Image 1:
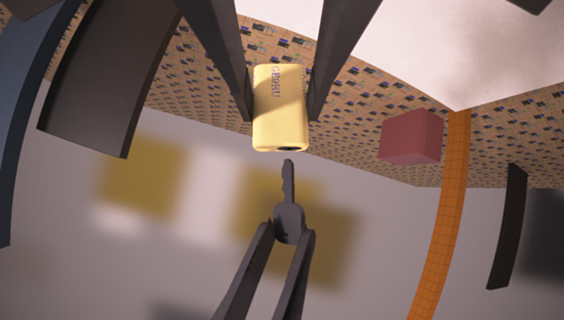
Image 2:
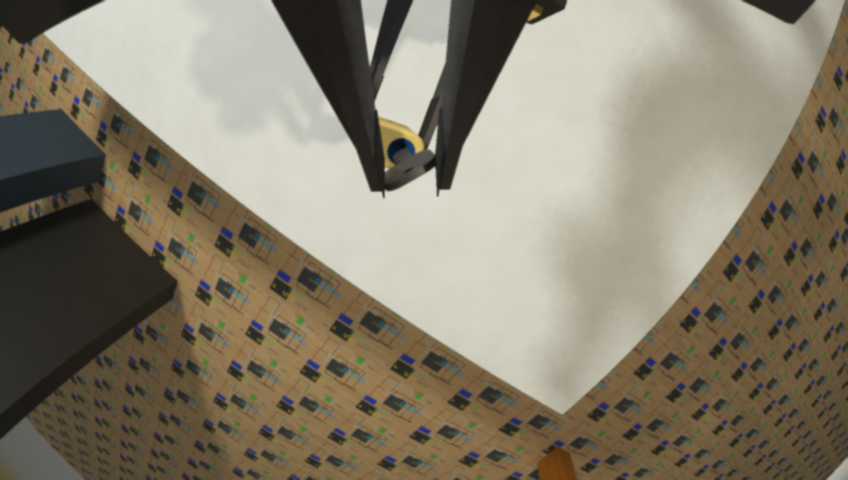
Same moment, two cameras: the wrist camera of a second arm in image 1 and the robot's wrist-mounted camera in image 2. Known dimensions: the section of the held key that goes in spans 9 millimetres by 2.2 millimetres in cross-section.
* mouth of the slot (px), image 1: (289, 148)
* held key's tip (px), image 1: (287, 159)
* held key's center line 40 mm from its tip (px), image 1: (288, 228)
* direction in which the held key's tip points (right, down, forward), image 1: [-0.02, -0.99, 0.12]
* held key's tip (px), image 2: (399, 153)
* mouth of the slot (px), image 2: (401, 151)
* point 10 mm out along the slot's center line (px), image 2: (403, 155)
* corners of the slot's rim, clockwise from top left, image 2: (402, 142), (406, 144), (400, 160), (395, 159)
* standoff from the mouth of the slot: 6.2 mm
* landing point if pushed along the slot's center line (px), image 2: (398, 150)
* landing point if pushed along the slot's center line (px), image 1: (287, 148)
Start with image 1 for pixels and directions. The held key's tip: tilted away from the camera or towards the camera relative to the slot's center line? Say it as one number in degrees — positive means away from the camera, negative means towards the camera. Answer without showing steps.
0
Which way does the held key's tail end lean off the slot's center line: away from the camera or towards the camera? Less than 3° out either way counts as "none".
none
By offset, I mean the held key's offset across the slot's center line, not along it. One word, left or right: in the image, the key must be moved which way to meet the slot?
right
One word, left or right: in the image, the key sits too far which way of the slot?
left
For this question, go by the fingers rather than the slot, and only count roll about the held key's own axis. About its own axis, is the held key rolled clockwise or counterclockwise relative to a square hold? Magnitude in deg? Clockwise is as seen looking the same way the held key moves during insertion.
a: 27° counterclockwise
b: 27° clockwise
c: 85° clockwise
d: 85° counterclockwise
a
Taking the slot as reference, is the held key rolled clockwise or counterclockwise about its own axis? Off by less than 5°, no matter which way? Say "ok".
clockwise
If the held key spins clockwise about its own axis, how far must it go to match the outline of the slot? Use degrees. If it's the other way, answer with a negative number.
-40
